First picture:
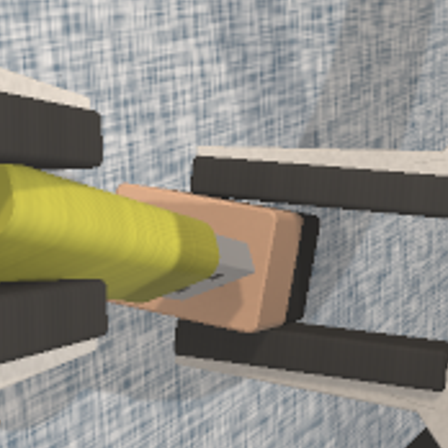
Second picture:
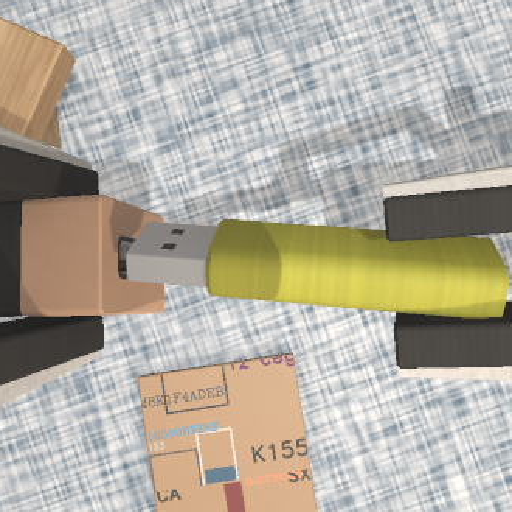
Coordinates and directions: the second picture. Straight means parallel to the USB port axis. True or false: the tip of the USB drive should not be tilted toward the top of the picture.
True

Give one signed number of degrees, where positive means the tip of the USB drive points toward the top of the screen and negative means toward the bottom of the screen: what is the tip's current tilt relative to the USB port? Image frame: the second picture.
6.6

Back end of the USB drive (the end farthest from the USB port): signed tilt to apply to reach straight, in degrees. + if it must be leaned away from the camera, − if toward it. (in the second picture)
-7.2°

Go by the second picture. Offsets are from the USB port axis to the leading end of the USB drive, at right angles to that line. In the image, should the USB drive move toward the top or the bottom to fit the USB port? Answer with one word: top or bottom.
bottom

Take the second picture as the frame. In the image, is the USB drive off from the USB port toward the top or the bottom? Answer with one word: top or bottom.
top

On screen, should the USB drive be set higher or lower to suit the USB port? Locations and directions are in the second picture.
lower

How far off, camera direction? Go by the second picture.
5.9 mm too close to the camera.

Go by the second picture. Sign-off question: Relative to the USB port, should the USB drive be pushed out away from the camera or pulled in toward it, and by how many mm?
Out away from the camera, 5.9 mm

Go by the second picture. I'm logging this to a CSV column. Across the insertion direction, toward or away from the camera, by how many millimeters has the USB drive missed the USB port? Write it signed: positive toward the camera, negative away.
5.9
